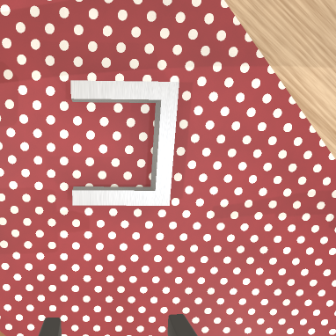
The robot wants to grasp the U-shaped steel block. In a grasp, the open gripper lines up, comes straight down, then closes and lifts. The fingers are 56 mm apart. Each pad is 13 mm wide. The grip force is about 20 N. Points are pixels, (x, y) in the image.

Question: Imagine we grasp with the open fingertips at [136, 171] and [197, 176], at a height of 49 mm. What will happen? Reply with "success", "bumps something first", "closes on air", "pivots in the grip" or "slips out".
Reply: closes on air
